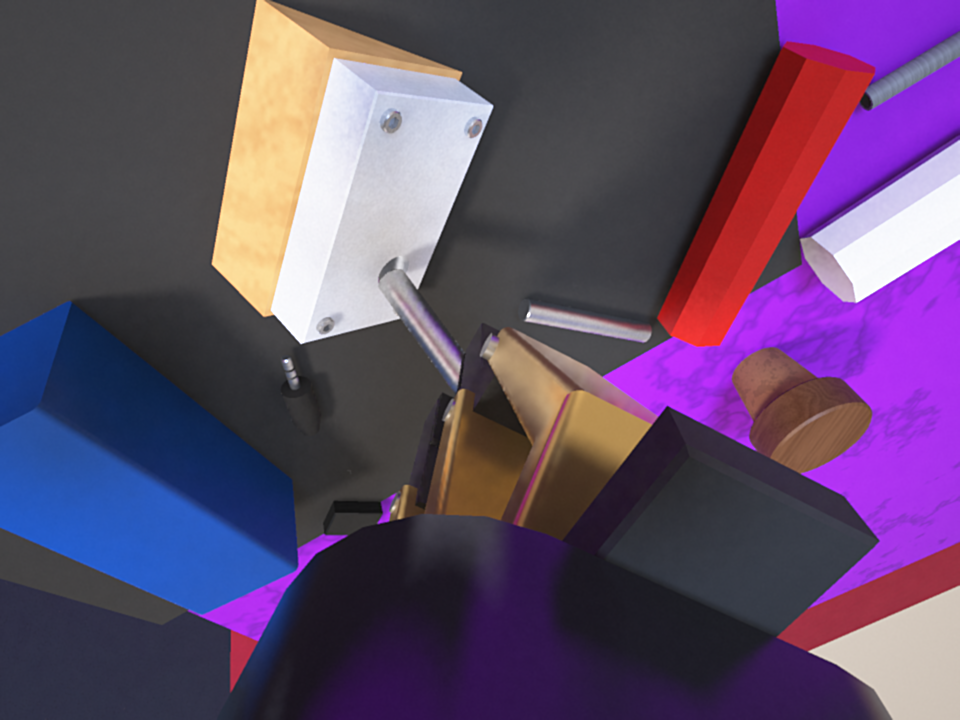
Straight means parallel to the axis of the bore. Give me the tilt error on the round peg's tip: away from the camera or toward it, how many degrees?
Toward the camera, 4.7°
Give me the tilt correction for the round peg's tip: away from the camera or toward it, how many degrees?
Away from the camera, 4.7°
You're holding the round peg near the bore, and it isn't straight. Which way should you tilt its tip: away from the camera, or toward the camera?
away
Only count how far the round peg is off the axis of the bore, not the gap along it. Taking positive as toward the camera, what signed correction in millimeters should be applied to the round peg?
-4 mm
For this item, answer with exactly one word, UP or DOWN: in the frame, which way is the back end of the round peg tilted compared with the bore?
DOWN
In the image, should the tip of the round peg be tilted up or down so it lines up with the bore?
down
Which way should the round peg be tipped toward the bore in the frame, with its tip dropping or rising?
dropping
